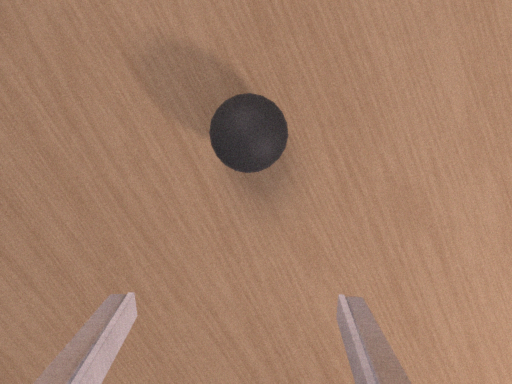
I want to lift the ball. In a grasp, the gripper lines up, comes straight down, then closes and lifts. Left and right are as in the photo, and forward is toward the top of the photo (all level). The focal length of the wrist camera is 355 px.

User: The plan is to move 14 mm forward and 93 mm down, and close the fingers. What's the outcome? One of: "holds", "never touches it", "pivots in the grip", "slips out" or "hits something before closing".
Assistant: never touches it

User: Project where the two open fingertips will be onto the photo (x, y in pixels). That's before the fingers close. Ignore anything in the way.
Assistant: [189, 186] and [308, 187]

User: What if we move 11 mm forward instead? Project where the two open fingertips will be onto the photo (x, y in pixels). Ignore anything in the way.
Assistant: [132, 275] and [339, 277]
